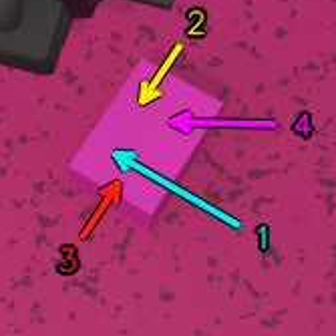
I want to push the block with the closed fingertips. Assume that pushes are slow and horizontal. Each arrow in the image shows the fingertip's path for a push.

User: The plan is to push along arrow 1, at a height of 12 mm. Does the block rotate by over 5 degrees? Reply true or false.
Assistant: true
